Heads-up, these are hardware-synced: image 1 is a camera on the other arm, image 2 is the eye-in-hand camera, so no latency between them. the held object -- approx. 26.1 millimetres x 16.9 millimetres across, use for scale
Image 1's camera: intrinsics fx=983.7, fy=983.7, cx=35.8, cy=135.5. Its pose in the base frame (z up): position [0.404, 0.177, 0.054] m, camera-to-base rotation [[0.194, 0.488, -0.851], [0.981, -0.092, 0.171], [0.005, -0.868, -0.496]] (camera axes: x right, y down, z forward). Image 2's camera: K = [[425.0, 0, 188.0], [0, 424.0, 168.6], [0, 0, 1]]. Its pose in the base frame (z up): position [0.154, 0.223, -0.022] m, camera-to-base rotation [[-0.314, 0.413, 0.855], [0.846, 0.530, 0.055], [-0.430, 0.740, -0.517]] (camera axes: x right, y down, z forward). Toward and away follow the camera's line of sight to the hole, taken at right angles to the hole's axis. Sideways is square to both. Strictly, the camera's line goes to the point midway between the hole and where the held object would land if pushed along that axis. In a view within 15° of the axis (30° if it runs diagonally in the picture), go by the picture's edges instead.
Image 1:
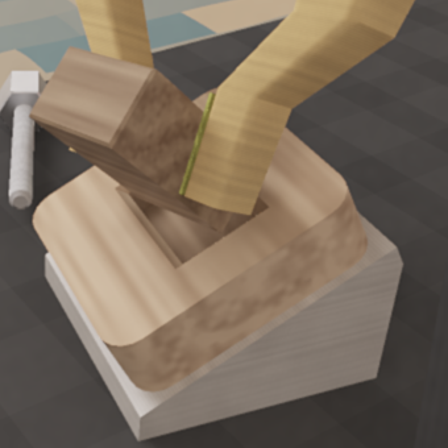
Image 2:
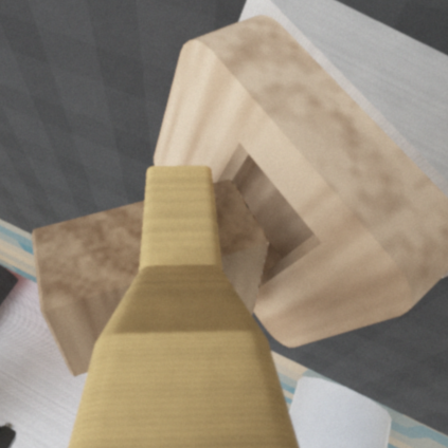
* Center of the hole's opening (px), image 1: (187, 197)
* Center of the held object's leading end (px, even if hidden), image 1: (198, 182)
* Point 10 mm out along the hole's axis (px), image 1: (170, 166)
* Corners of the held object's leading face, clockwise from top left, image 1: (175, 137), (258, 166), (222, 231), (142, 196)
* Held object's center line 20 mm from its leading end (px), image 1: (145, 139)
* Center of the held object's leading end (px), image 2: (244, 248)
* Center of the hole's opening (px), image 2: (249, 223)
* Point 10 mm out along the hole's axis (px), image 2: (213, 247)
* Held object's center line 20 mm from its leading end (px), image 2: (152, 276)
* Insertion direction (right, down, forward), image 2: [0.80, -0.43, 0.43]
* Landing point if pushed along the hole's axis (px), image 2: (256, 239)
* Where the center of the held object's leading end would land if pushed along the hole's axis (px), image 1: (203, 193)

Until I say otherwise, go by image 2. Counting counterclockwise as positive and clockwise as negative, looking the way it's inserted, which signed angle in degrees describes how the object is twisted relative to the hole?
20°

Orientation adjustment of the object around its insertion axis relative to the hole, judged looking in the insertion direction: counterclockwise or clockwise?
clockwise

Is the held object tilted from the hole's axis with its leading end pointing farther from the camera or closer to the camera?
Closer

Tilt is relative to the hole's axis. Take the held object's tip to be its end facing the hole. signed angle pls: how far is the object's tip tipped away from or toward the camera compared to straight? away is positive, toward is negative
-7°

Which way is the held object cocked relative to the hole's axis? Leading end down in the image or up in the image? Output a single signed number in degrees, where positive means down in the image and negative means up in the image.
16

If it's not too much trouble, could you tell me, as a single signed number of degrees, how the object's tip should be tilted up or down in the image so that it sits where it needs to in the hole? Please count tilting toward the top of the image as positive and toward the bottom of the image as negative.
+16°
